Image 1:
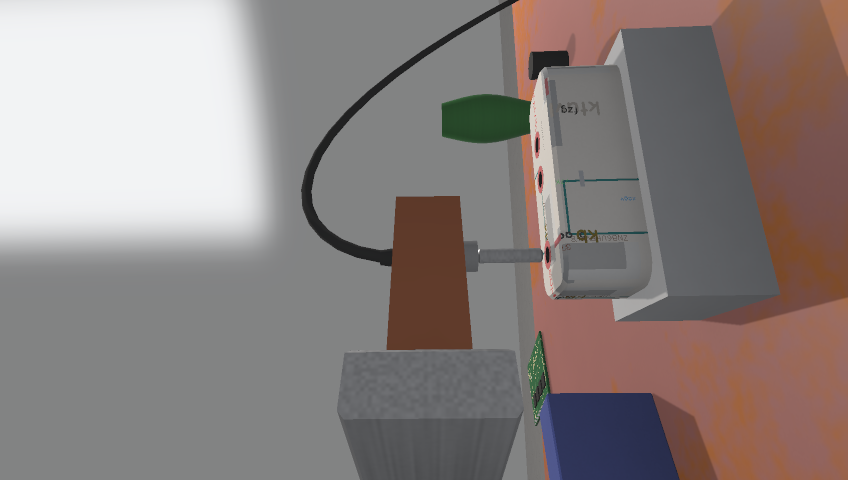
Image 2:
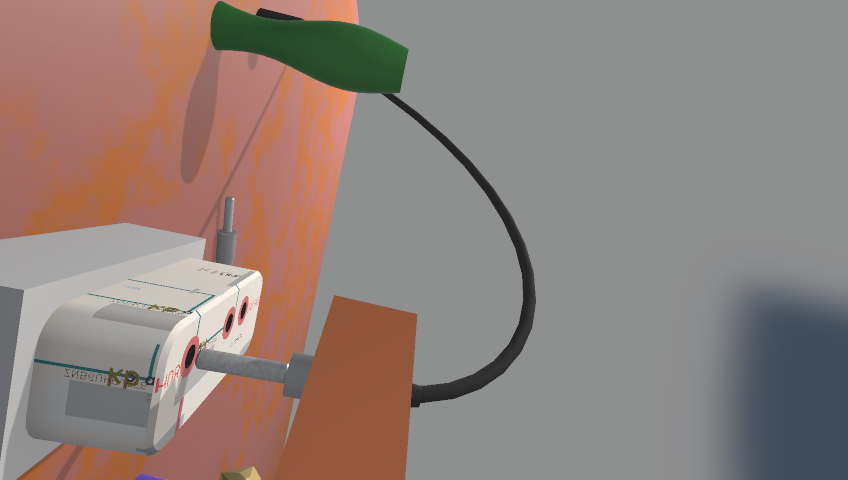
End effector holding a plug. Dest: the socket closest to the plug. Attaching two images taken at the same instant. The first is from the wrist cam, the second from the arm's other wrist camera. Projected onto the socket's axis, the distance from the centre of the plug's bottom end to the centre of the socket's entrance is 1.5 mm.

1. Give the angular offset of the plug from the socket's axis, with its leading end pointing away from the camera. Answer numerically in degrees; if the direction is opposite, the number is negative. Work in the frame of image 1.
0.1
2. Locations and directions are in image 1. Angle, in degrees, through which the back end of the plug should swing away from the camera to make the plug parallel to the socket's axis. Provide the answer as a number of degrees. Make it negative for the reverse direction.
0.1
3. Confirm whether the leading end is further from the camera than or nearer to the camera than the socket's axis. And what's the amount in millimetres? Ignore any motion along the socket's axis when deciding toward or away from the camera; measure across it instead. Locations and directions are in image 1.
0 mm
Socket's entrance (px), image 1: (547, 254)
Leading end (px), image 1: (542, 255)
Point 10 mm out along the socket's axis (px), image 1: (511, 255)
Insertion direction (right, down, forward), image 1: [1.00, -0.02, -0.04]
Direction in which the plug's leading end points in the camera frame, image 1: [1.00, -0.02, -0.04]
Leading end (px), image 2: (197, 358)
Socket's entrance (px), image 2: (190, 356)
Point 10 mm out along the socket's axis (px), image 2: (241, 365)
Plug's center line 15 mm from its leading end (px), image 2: (274, 371)
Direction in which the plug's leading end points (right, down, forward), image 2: [-0.97, -0.20, -0.10]
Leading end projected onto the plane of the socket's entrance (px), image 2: (189, 356)
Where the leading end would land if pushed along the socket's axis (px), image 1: (547, 255)
